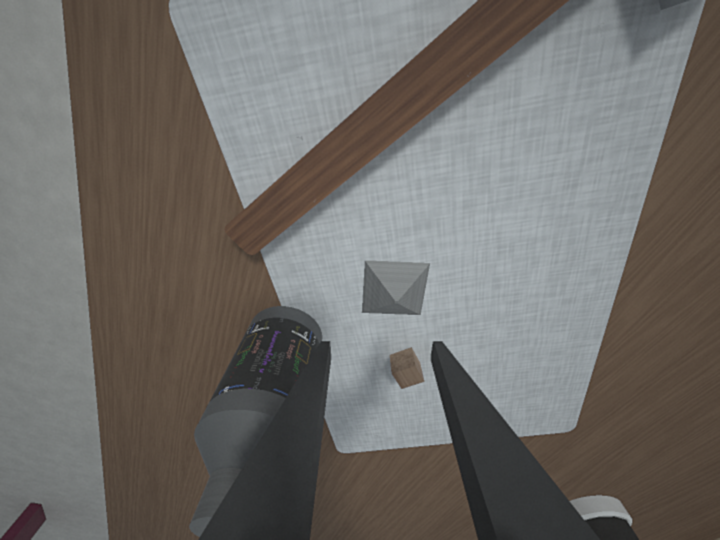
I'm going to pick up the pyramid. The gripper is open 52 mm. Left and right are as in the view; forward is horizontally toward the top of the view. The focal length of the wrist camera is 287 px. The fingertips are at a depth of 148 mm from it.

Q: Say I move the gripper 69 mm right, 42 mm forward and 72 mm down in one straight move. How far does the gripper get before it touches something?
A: All the way
